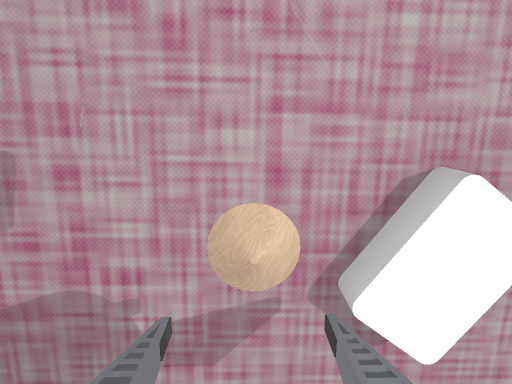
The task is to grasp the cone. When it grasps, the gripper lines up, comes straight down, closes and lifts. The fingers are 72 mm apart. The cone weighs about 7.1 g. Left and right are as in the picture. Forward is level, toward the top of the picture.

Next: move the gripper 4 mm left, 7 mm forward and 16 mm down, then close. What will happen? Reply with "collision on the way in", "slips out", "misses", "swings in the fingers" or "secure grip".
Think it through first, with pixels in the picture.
Open fingertips: (170, 293) and (310, 291)
Their height above the table: 16 mm
Way in: clear.
Between the pads: nothing. They close 8 mm short of it.
Answer: misses
